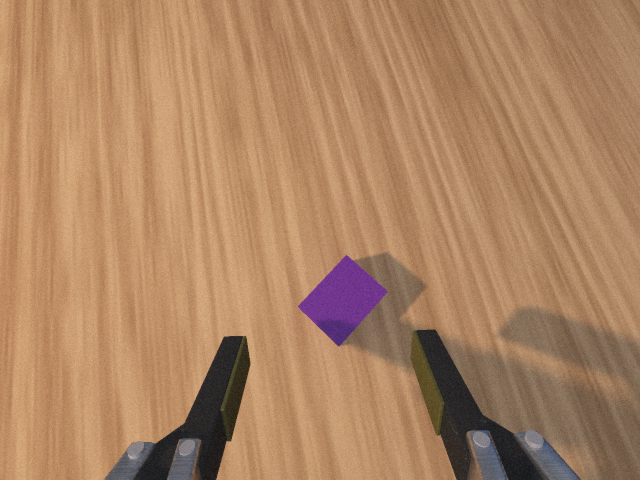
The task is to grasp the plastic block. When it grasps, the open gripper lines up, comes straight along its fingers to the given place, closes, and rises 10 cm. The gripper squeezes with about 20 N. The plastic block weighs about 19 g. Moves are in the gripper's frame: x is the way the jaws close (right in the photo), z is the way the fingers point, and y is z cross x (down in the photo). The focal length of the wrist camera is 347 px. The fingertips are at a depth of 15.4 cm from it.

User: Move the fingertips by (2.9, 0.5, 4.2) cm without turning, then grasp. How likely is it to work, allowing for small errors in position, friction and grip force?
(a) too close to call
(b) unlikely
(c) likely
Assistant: b

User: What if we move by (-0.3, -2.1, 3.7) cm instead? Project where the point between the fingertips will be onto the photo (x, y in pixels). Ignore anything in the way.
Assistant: (320, 266)

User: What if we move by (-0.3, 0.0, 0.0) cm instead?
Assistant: (323, 347)

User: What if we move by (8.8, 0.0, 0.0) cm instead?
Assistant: (530, 340)

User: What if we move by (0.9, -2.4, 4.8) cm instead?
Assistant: (343, 251)

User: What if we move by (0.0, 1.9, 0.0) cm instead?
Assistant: (330, 380)

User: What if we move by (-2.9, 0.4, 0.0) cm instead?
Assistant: (265, 356)
